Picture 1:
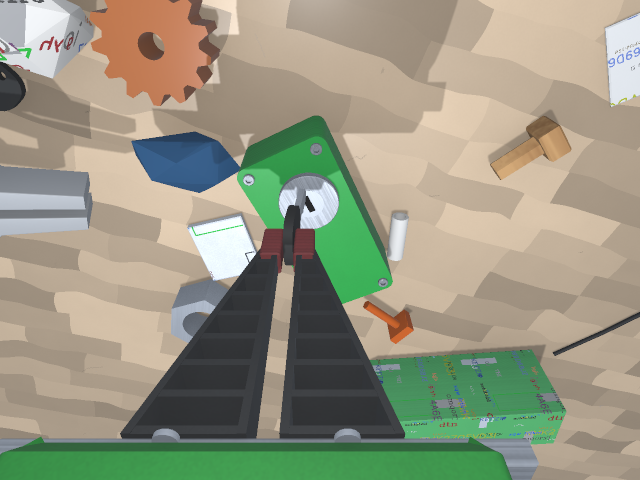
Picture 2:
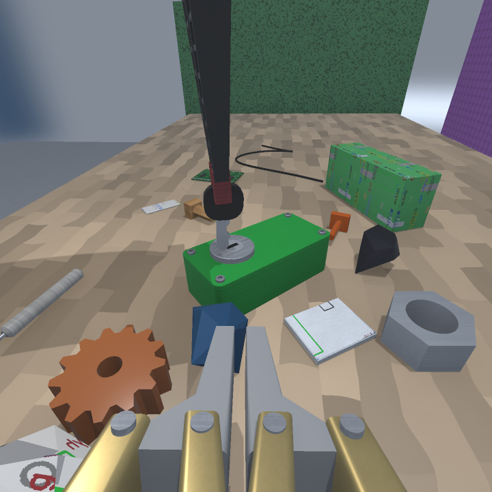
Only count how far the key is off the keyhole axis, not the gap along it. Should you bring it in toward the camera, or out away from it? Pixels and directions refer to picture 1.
Out away from it

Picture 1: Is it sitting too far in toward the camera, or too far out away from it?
Too far in toward the camera

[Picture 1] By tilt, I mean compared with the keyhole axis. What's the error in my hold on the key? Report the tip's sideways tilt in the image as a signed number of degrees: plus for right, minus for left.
6°

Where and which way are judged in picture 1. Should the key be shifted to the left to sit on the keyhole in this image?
No

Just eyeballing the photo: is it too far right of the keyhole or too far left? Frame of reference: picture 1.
It's too far left.

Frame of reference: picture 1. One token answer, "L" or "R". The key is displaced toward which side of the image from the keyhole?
L

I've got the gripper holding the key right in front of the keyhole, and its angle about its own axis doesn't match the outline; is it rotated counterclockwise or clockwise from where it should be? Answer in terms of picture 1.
It's rotated 25° clockwise from where it should be.

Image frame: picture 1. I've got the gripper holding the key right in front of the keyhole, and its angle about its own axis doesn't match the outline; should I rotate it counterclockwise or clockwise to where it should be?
Rotate it 25° counterclockwise.

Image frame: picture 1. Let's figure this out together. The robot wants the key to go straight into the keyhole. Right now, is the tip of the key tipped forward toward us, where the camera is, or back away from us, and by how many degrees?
Forward toward us, 3 degrees.

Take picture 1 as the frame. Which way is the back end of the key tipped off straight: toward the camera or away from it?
The back end is tipped away from the camera.
